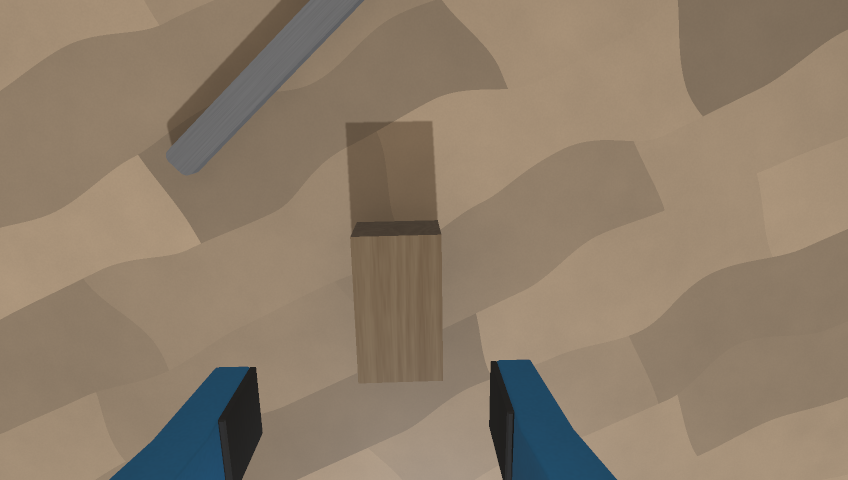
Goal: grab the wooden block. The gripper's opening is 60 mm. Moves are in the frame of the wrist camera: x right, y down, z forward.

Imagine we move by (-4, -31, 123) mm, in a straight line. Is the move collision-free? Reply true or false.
false

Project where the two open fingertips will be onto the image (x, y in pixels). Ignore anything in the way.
(330, 260) and (450, 258)

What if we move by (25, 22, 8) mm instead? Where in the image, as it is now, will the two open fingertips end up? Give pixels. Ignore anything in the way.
(360, 471) and (576, 465)

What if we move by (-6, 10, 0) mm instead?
(237, 438) and (467, 431)
